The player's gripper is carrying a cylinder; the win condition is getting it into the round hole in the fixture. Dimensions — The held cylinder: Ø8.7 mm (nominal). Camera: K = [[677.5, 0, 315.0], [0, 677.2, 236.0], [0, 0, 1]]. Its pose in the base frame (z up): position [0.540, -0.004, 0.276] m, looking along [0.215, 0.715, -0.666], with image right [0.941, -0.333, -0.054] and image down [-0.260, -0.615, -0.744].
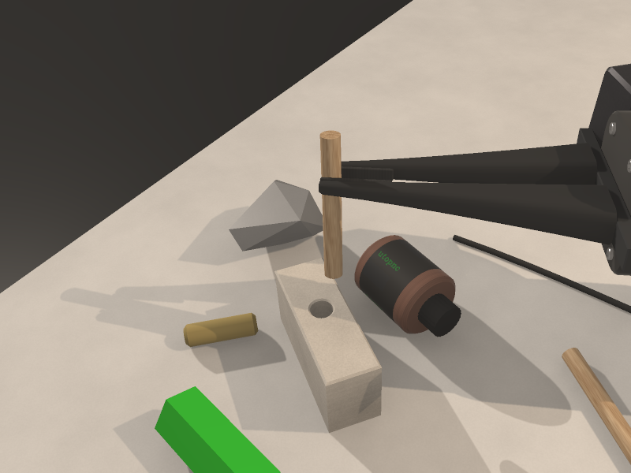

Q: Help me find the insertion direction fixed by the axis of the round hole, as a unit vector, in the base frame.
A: [0.00, 0.00, -1.00]
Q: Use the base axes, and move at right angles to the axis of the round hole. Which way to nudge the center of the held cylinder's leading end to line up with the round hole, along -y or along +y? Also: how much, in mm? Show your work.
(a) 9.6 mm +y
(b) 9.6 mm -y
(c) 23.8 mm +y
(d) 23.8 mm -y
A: Move right ≈ -6.7 mm, along [0.95, -0.30, 0.00]
Move to the far side ≈ -12.2 mm, along [0.30, 0.95, 0.00]
y: -6.7 × -0.3 + -12.2 × 0.95 = -9.6 mm
Answer: b
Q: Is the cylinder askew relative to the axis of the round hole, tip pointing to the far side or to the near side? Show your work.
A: If it were straight, the cylinder would be seen about 45° from end-on
It's seen about 54° from end-on
Its top leans 54 - 45 = 9° to the far side, so its tip points to the near side
Answer: Near side
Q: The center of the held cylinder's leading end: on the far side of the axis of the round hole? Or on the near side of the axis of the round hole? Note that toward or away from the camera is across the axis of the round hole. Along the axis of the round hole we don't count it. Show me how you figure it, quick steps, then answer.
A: Tip at [333, 273], round hole at [321, 308]
Gap along the axis ≈ 10.6 mm
Pushed straight in, it lands at [334, 288]
Its miss has a component of 18.6 px to the far side
Scale that way ≈ 1.53 px/mm
Offset = 18.6 / 1.53 = 12.2 mm
Answer: Far side
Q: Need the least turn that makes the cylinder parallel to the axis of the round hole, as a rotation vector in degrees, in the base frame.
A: [8, -4, 0]
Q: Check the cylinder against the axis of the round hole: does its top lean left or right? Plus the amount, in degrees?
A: Right, 1°
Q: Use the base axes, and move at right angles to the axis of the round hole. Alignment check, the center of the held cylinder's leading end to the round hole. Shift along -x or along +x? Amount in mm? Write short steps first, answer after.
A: Move right ≈ -6.7 mm, along [0.95, -0.30, 0.00]
Move to the far side ≈ -12.2 mm, along [0.30, 0.95, 0.00]
x: -6.7 × 0.95 + -12.2 × 0.3 = -10.0 mm
Answer: -x, 10.0 mm
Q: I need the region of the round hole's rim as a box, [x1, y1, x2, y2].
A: [309, 299, 333, 317]
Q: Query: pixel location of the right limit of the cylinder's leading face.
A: [342, 273]
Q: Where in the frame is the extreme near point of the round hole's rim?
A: [321, 317]
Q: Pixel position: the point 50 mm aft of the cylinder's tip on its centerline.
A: [331, 180]
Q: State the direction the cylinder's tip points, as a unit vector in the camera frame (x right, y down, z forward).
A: [0.03, 0.84, 0.54]
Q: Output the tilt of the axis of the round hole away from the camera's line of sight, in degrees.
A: 42°
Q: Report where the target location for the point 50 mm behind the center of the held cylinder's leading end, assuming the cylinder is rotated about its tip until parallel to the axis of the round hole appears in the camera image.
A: [329, 190]
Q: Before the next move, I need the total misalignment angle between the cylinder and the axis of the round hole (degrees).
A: 9°
